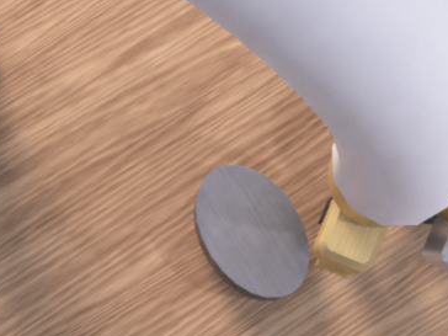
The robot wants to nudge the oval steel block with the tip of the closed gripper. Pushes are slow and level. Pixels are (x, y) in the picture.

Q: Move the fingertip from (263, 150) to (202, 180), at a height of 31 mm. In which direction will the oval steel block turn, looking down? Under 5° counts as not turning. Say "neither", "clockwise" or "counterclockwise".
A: counterclockwise
